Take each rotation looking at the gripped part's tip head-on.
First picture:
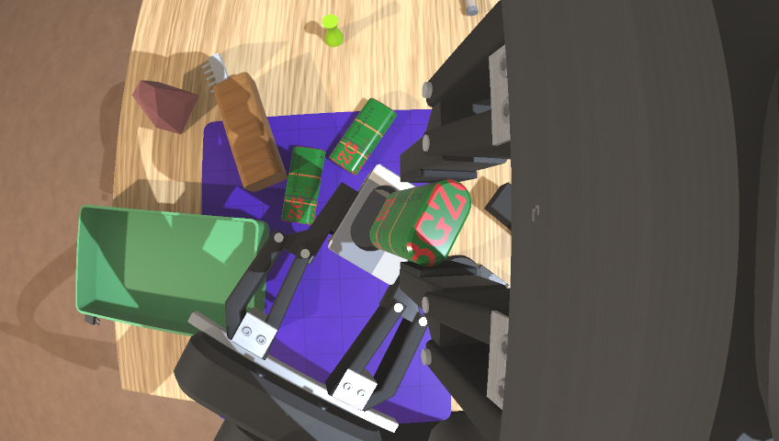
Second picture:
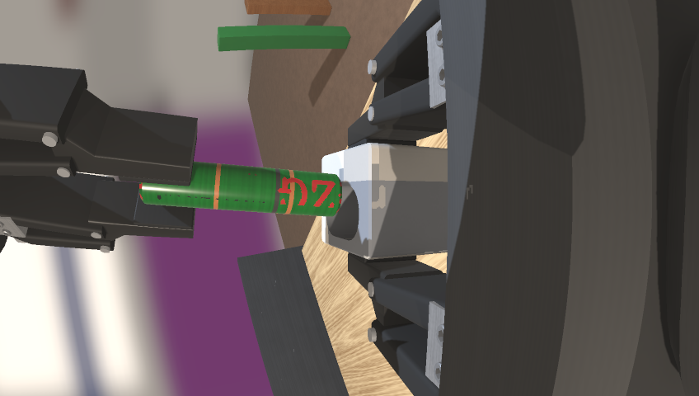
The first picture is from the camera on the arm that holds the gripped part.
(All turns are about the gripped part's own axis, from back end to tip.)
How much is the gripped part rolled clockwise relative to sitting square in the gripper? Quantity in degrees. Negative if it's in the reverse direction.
-29
